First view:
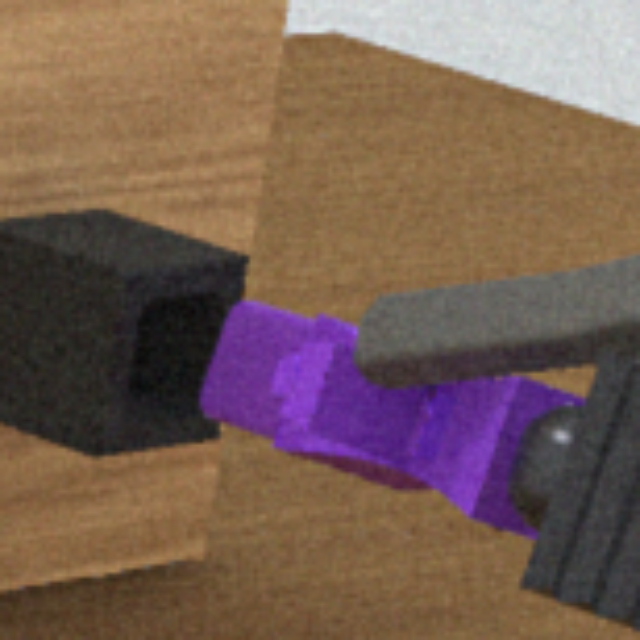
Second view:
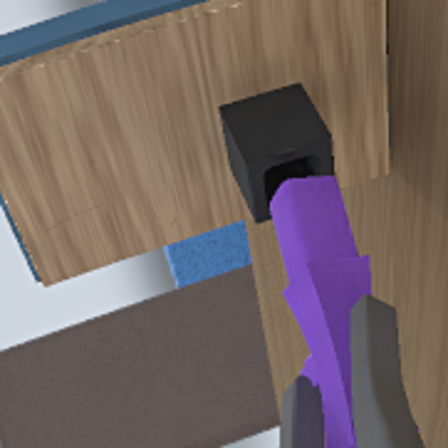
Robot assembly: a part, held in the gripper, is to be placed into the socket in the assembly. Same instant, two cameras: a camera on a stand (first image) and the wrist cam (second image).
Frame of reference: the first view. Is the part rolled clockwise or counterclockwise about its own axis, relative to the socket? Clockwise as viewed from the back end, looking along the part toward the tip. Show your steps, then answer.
Across its tip, its midline runs from [242, 426] to [281, 314]
Matched to the socket, that would run from [257, 428] to [266, 312]
So it's rolled about 17° clockwise
Final answer: Clockwise
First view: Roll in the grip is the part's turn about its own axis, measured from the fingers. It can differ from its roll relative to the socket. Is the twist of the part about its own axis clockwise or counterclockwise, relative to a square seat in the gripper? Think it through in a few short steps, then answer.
Across its tip, its midline runs from [242, 426] to [281, 314]
Square in the fingers, that would run from [226, 415] to [298, 324]
So it's rolled about 22° counterclockwise
Final answer: Counterclockwise
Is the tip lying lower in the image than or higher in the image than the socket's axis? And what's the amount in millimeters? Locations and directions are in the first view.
1.4 mm higher
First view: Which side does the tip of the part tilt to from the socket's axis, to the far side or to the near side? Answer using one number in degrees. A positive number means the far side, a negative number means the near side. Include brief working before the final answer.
If it were straight, the part would be seen about 53° from end-on
It's seen about 32° from end-on
Its back end leans 53 - 32 = 21° to the near side, so its tip points to the far side
Final answer: +21
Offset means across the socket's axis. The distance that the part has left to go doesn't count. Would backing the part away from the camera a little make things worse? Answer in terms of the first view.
Yes
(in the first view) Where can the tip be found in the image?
[262, 370]
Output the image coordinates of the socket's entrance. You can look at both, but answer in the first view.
[175, 357]
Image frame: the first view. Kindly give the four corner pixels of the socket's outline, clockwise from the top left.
[141, 299], [227, 289], [208, 414], [122, 426]
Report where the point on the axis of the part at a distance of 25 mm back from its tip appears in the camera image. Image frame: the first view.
[421, 423]
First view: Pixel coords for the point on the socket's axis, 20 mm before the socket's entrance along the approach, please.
[361, 422]
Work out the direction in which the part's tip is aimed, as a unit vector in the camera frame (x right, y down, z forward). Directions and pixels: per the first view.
[-0.37, -0.19, 0.91]
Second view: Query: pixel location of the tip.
[302, 190]
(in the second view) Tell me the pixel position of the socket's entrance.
[293, 182]
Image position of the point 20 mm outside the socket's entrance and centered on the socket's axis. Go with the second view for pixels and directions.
[334, 260]
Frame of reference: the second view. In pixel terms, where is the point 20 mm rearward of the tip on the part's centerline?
[331, 298]
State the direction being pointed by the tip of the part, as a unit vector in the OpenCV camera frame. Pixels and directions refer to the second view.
[-0.25, -0.94, 0.24]
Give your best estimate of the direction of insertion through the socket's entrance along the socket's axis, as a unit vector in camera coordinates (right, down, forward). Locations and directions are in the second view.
[-0.36, -0.76, 0.54]
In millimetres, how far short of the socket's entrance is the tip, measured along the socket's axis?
6.2 mm
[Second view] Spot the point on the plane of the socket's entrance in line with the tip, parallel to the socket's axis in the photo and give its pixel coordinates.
[290, 167]
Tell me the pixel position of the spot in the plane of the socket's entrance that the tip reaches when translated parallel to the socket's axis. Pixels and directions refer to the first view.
[205, 350]
